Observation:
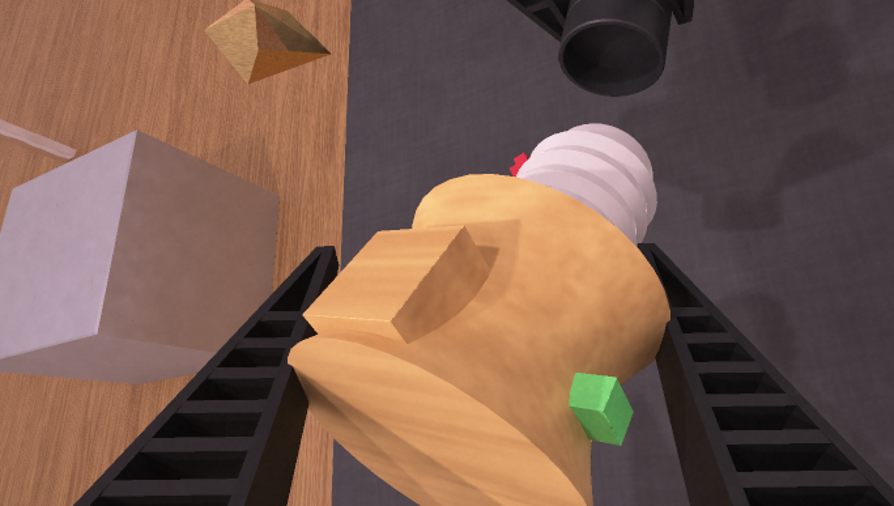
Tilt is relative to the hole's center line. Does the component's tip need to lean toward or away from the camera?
It needs to lean toward the camera.
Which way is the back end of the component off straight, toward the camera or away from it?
Toward the camera, by 17°.
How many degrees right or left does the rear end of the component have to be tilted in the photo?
14° right.
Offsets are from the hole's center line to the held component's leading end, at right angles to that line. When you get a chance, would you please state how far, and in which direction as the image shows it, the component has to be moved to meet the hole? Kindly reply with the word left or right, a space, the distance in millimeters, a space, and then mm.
left 2.9 mm
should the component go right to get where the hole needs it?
no
